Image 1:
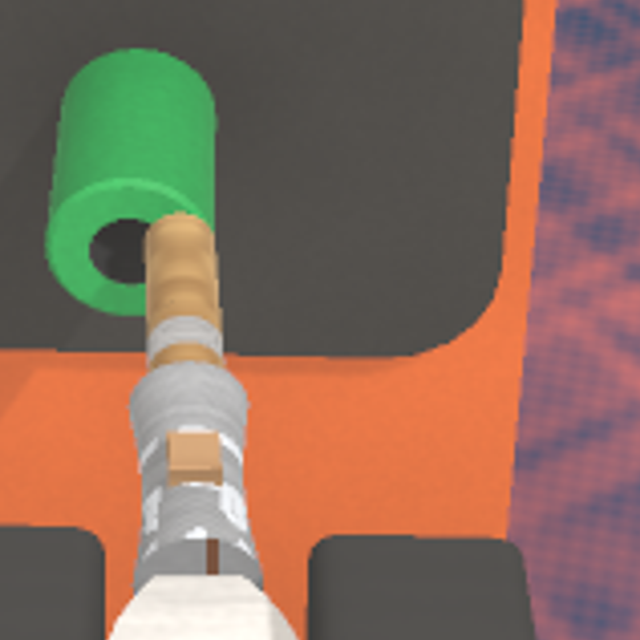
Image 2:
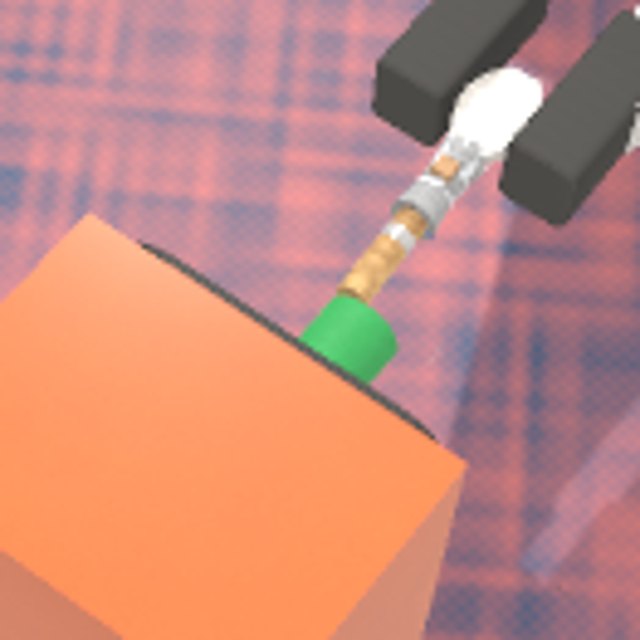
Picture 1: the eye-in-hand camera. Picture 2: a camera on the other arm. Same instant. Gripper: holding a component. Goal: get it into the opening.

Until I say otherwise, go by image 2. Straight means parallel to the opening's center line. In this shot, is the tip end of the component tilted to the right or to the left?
It's tilted to the right.
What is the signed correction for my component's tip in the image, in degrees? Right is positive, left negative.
-2°
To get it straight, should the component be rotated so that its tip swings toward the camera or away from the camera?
Away from the camera
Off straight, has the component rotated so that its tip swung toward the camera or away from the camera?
Toward the camera
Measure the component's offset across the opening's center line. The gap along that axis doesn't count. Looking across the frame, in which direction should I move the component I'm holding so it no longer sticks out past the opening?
To the right.
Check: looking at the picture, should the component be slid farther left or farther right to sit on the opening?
Farther right
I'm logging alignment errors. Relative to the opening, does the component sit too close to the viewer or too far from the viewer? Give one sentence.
It sits too close to the viewer.
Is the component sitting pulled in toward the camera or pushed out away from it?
Pulled in toward the camera, 0.9 mm.
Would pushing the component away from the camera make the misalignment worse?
No
